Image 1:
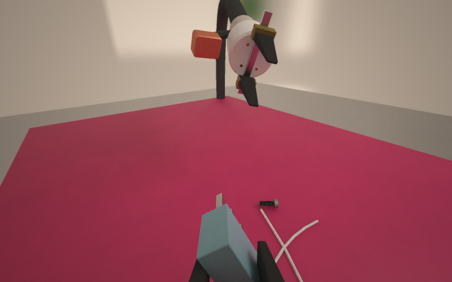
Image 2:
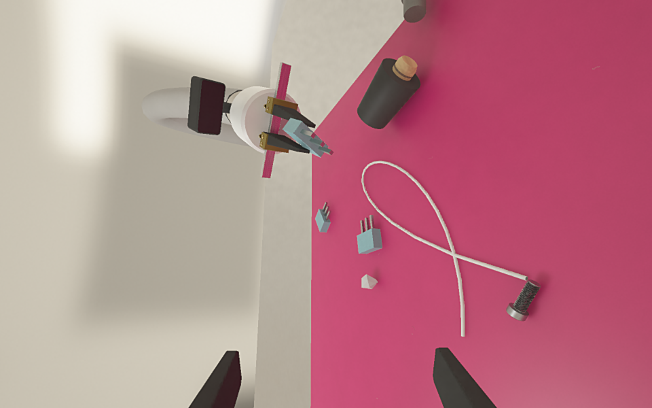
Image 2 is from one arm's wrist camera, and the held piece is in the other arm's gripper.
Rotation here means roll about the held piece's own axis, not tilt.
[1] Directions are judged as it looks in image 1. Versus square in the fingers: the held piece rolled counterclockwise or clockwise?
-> counterclockwise
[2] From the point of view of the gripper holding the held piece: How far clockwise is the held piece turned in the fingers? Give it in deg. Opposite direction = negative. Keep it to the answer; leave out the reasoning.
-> -27.7
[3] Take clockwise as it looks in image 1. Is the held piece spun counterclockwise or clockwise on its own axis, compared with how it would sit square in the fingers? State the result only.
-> counterclockwise
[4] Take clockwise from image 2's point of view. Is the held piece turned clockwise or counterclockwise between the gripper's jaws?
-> clockwise
